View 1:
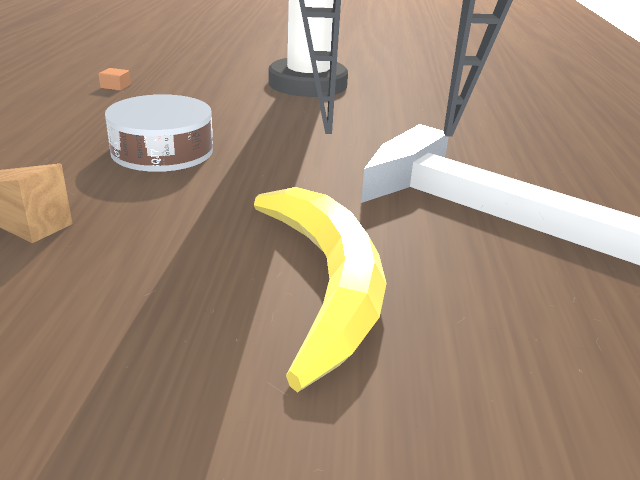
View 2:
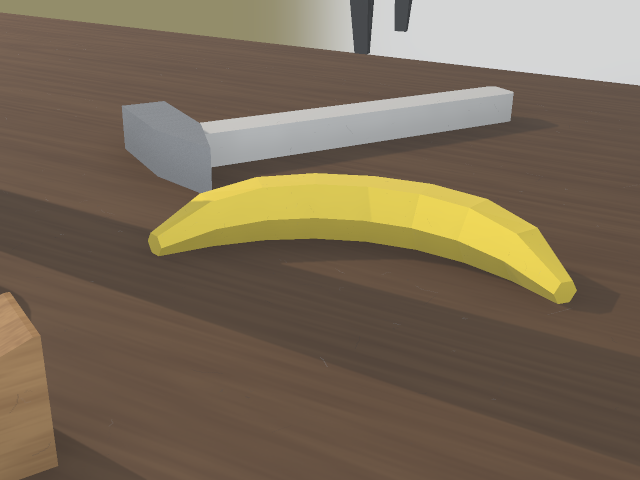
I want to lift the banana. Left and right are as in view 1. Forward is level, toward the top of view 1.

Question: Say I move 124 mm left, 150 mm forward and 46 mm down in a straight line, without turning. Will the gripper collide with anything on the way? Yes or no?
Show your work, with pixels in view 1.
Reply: Path of the gripper's tip: (388, 133) to (206, 109)
Height above the table: 92 mm to 47 mm
Nothing is in the way.
Answer: No
